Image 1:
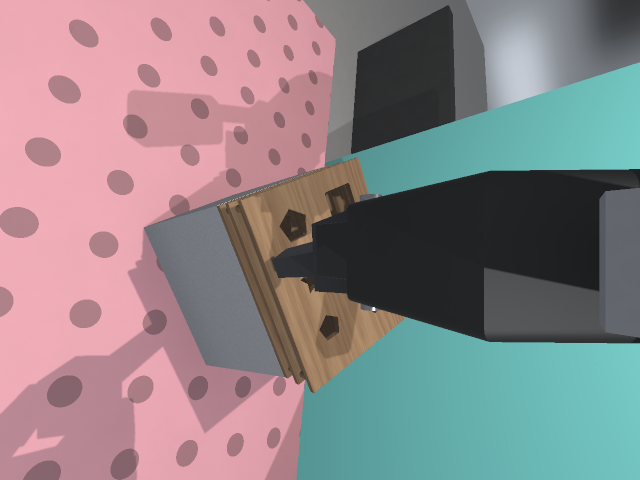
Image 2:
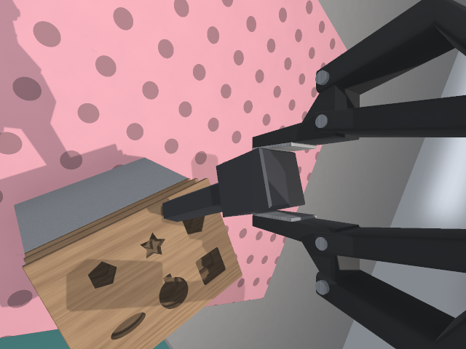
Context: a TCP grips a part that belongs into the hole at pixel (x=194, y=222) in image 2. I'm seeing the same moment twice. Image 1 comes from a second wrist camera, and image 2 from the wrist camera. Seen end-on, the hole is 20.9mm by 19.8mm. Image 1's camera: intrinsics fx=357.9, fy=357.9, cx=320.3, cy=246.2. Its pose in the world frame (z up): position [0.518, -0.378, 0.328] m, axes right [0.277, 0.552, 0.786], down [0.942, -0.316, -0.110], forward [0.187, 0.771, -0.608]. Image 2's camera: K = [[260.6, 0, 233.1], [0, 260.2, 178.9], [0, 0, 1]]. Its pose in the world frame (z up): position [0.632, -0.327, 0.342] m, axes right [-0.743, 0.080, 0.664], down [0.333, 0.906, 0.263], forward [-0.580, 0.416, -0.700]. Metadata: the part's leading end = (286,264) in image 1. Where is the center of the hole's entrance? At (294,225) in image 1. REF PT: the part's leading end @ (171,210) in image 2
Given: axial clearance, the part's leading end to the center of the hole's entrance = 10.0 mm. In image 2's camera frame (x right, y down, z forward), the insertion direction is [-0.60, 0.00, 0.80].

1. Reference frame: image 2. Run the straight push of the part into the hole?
No. Swing the part's back end 14° toward the bottom of the picture, pivoting on its tip. Twist it 23° anticlockwise, as seen from its back end. Shift the part 5 mm toward the bottom of the picture and 27 mm away from the viewer. Then push it straight in.
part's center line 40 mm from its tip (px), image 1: (311,261)
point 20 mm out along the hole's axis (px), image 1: (313,224)
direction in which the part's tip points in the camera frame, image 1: [-0.40, 0.09, 0.91]
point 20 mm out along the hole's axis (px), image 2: (206,225)
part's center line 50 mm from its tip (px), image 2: (212,198)
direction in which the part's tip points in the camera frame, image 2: [-0.65, 0.23, 0.72]
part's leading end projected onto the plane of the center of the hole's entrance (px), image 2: (166,209)
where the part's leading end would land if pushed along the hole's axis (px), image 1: (277,264)
